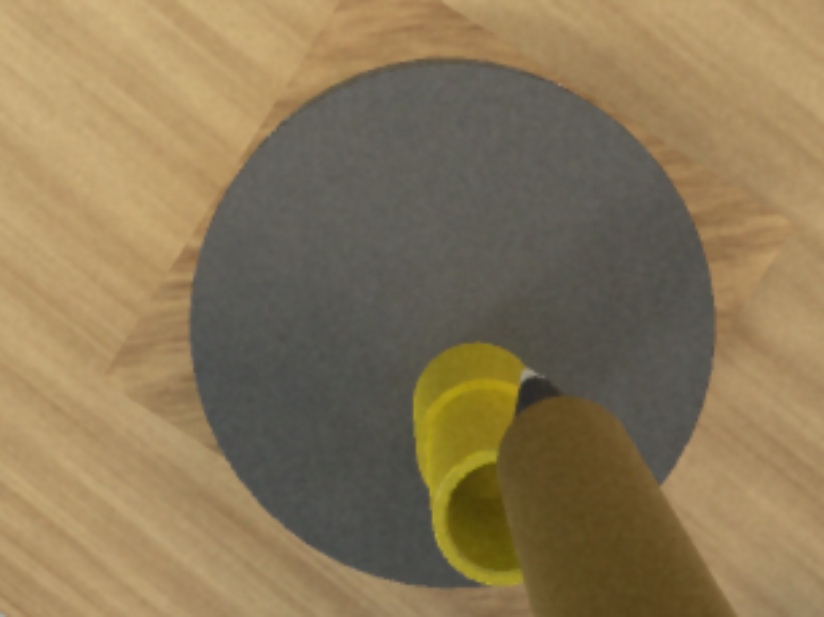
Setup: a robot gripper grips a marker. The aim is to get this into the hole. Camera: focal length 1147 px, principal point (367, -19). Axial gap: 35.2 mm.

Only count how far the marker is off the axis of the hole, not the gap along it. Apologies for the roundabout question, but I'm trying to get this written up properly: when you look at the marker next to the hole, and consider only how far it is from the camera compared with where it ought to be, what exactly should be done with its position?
Move it farther from the camera
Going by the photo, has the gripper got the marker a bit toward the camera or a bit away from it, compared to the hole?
A bit toward the camera, 37 mm.
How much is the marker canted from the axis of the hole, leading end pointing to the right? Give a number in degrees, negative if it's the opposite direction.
-1
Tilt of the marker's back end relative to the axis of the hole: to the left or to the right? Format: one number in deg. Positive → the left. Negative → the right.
-1
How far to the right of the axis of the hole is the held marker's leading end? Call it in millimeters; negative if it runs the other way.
11
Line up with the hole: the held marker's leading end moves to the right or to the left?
Left
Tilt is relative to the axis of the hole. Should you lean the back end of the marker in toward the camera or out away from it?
away
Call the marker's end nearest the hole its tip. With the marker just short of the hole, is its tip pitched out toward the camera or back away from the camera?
Back away from the camera
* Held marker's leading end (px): (527, 374)
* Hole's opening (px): (501, 518)
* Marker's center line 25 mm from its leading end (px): (551, 432)
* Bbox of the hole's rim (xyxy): [447, 463, 556, 572]
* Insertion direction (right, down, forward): [0.01, 0.00, 1.00]
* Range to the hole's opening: 23.5 cm
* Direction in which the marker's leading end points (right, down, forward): [0.01, 0.04, 1.00]
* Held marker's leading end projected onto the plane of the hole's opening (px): (502, 308)
